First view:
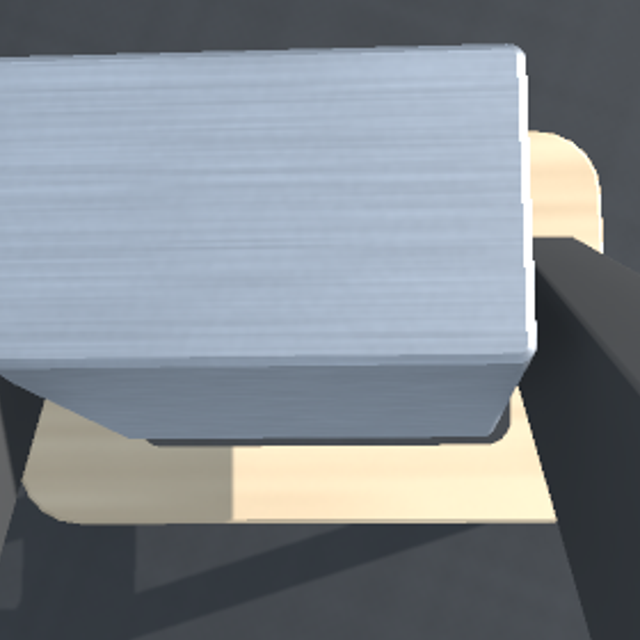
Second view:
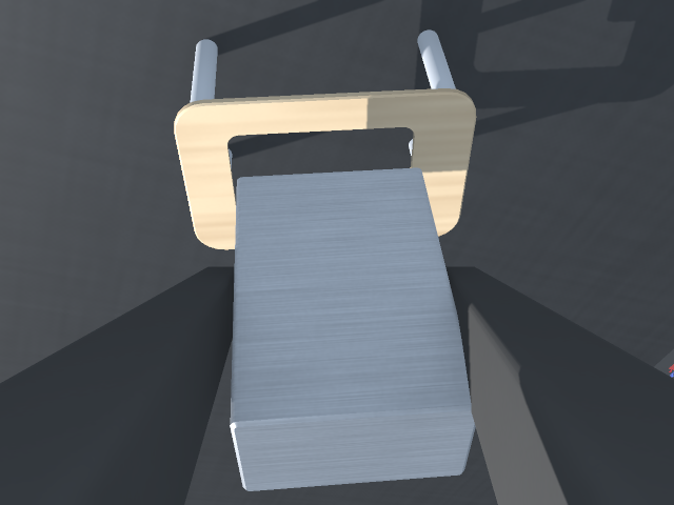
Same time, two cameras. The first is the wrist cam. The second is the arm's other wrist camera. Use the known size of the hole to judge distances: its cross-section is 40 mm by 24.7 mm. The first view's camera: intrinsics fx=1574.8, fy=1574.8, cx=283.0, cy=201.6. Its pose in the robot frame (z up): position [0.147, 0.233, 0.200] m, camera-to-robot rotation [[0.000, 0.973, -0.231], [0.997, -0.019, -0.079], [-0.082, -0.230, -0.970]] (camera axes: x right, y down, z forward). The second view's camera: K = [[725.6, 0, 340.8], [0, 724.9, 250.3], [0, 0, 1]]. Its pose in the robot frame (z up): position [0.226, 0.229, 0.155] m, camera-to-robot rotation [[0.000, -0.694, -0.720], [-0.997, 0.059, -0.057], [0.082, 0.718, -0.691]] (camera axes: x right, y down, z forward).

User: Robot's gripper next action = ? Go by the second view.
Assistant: Shift the held object 0.0019 m away from the camera. Then slide it straight in.
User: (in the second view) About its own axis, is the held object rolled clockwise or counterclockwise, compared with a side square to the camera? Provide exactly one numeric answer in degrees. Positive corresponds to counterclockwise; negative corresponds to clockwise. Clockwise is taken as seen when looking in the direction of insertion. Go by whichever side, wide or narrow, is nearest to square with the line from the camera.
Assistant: -4
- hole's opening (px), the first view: x=321, y=331
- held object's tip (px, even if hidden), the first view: x=306, y=330
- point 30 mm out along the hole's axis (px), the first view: x=302, y=280
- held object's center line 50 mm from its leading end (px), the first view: x=257, y=221
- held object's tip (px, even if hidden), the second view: x=330, y=210
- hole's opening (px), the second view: x=322, y=176
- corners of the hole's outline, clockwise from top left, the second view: x=225, y=135, x=415, y=126, x=407, y=211, x=237, y=221
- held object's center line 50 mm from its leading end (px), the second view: x=352, y=421
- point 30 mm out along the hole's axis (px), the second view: x=332, y=275
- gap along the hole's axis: 0.0134 m
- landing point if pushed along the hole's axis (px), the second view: x=326, y=169
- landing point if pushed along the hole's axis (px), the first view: x=314, y=349
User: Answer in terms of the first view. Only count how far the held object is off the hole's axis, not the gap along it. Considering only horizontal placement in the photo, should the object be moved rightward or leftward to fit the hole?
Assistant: It should be moved rightward.
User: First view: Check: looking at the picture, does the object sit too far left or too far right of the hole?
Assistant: Too far left
